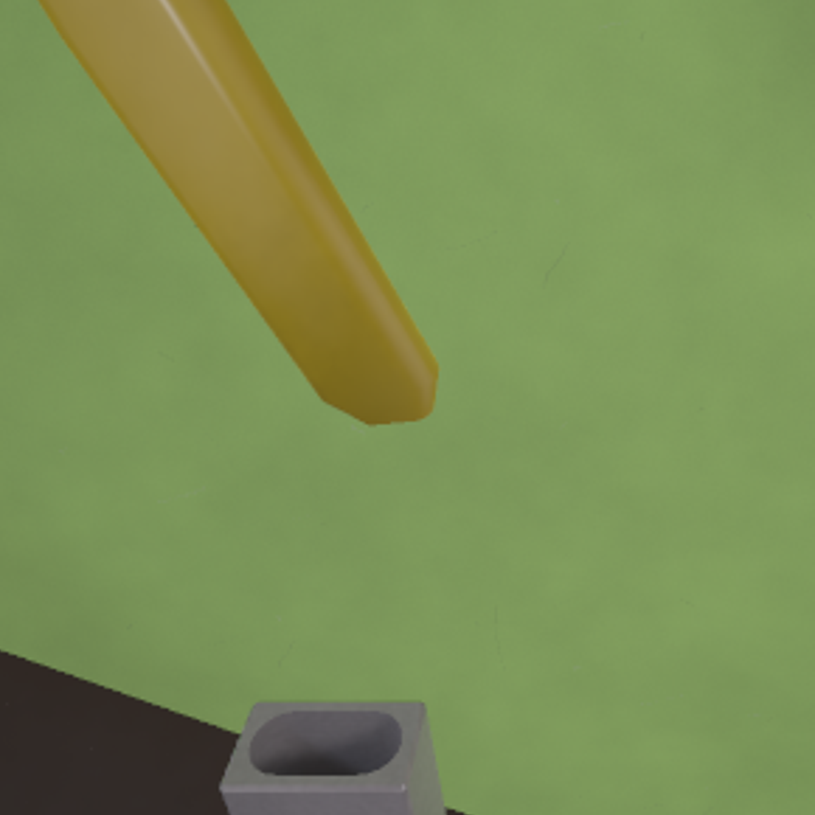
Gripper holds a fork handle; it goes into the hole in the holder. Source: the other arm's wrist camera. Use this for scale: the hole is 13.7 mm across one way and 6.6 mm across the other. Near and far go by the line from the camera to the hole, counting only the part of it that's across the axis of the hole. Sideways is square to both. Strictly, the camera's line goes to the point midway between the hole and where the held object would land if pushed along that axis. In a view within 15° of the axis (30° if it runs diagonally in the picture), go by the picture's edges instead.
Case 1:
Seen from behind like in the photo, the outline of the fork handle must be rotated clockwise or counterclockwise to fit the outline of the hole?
counterclockwise

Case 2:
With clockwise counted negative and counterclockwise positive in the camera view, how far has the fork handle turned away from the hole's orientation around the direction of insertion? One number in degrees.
-10°

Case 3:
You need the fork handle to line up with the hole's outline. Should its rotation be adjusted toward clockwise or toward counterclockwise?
It should be adjusted toward counterclockwise.

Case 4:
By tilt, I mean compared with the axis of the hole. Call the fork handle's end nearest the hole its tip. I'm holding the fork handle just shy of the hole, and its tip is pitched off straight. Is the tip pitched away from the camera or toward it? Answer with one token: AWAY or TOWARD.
AWAY

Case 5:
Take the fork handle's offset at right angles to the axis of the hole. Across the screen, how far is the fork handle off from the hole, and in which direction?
12 mm to the right

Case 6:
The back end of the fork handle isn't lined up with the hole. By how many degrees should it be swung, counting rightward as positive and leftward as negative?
+19°

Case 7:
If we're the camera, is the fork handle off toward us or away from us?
away from us
